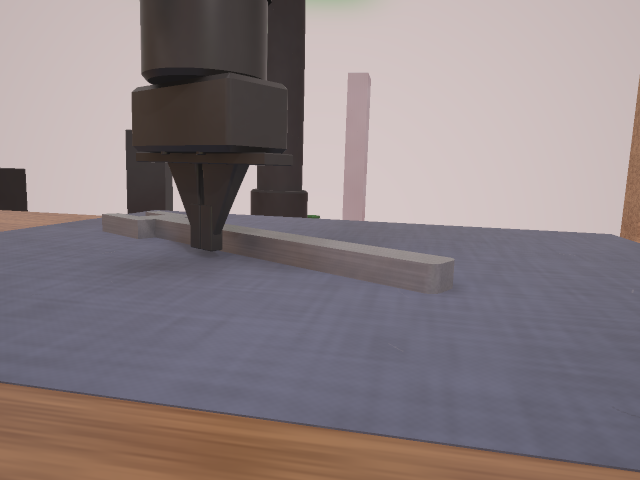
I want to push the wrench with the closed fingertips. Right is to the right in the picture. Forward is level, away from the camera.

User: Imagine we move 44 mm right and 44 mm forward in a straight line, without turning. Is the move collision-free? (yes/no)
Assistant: no
